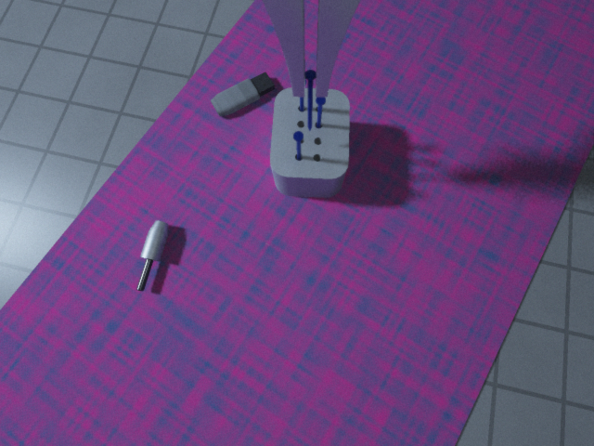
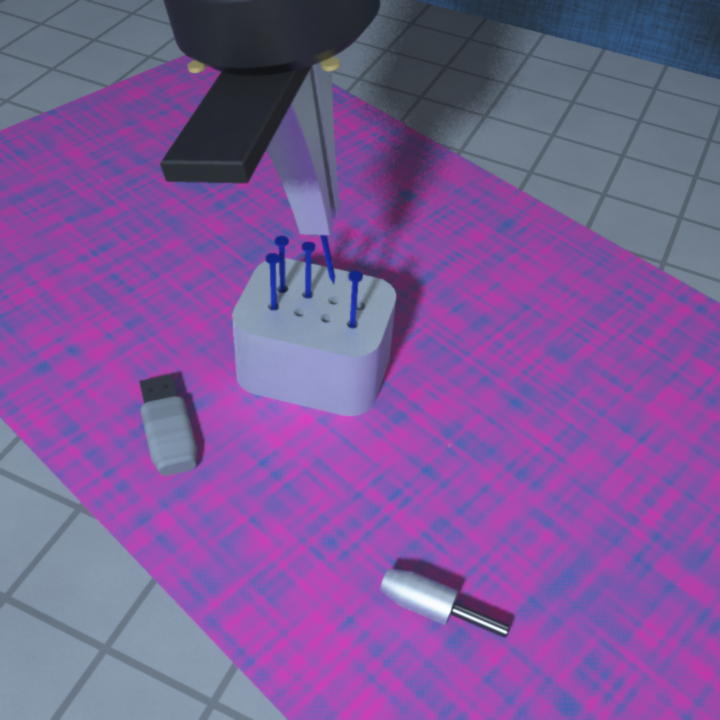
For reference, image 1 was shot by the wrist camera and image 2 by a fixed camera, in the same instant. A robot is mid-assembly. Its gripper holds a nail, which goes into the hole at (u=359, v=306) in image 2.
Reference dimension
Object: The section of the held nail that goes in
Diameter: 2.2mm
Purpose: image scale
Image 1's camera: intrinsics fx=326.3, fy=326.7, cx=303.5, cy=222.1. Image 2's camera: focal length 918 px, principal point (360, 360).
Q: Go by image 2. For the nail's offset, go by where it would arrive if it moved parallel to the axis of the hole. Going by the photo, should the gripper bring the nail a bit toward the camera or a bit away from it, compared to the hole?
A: A bit away from the camera, 2 mm.

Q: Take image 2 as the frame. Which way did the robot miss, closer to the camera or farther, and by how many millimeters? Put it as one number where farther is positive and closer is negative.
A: -2 mm

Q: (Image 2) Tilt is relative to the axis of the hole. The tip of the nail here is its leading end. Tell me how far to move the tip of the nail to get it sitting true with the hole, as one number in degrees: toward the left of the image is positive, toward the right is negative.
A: 11°

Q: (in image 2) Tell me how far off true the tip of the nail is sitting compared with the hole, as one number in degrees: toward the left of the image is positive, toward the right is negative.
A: -11°

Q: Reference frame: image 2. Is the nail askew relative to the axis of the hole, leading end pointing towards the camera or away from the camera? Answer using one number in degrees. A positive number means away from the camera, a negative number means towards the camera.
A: -2
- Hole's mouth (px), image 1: (317, 157)
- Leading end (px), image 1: (309, 131)
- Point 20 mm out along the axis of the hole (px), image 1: (319, 139)
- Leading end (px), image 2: (333, 284)
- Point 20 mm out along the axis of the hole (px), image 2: (362, 263)
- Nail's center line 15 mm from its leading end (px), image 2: (326, 250)
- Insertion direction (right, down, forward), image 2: [-0.05, 0.68, 0.73]
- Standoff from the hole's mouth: 12 mm
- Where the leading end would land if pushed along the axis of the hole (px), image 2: (332, 309)
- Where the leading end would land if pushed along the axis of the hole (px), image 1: (309, 142)
